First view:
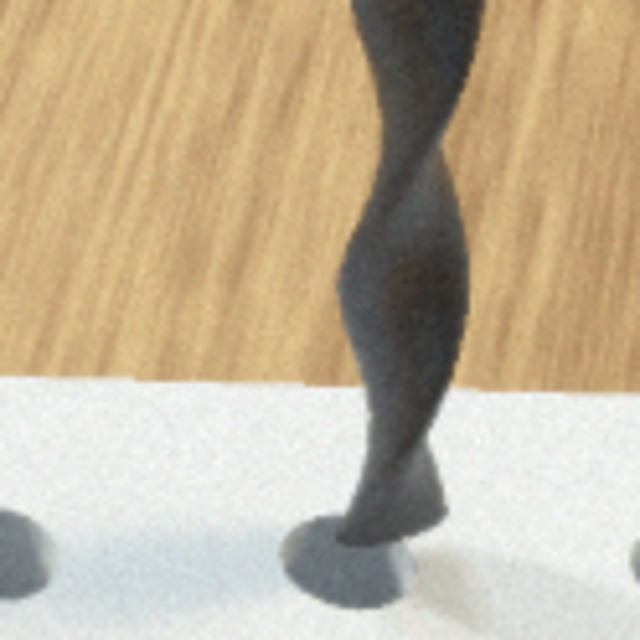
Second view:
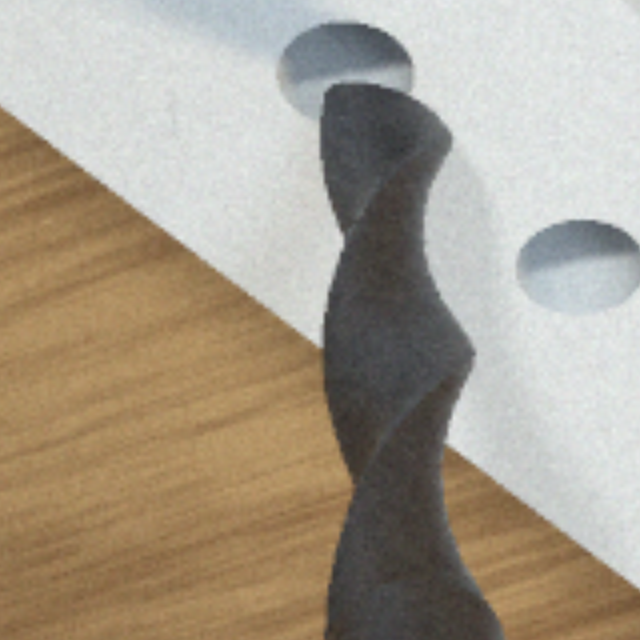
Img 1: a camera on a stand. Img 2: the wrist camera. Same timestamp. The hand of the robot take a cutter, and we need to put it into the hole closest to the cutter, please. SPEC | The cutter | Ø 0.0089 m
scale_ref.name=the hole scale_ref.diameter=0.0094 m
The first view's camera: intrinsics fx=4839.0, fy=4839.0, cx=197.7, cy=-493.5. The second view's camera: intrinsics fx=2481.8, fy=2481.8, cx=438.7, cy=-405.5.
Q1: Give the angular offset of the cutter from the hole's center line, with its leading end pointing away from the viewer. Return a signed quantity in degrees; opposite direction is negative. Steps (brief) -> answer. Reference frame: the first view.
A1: If it were straight, the cutter would be seen about 50° from end-on
It's seen about 57° from end-on
Its back end leans 57 - 50 = 7° away from the viewer, so its leading end points toward the viewer
Final answer: -7
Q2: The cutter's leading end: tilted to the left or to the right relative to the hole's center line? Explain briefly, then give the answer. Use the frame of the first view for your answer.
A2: Leading end at x=392, y=524
30 mm back along its center line: x=410, y=132
If it were straight, that would be at x=465, y=171
The difference has a component of 61.7 px to the left
At about 15.45 px/mm, that's 61.7 / 15.45 = 4.0 mm
Its back end leans asin(4.0 / 30) = 8° that way, so its leading end points to the right
Final answer: Right
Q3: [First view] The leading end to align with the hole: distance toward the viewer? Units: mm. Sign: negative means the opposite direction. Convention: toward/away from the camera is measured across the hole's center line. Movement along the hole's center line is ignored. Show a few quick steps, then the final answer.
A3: The first view: leading end at x=392, y=524, hole at x=348, y=561
The second view: leading end at x=385, y=114, hole at x=345, y=75
Let g be the gap along the axis, d the offset away from the first view's camera, and s the offset to the right in the first view
s ≈ 2.4 mm
In the first view it looks 3.0 mm out along the axis: 0.76 g + 0.66 d = 3.0
In the second view it looks 2.4 mm out along the axis: 0.66 g - 0.37 d + 0.66 s = 2.4
Solving: g = 2.3 mm, d = 1.9 mm
Final answer: +1.9
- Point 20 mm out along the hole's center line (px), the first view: x=395, y=331
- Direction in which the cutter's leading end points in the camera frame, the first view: [-0.03, 0.93, 0.36]
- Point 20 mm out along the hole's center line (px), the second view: x=335, y=295
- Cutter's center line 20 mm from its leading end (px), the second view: x=395, y=295
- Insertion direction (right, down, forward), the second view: [0.00, -0.50, 0.86]
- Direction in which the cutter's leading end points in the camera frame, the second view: [-0.05, -0.35, 0.94]
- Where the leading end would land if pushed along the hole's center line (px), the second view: x=386, y=90
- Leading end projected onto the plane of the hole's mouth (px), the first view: x=386, y=551
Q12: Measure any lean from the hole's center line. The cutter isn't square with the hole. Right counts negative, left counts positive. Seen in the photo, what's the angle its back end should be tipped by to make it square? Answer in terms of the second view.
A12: 2°
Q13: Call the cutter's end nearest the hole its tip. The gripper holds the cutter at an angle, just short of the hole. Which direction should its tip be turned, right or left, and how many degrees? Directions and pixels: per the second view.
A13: Right, 2 degrees
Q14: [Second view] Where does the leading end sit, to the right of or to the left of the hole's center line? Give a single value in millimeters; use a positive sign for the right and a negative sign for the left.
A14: +2.8
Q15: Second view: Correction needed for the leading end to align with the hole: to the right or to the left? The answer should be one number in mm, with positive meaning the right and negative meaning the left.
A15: -2.8
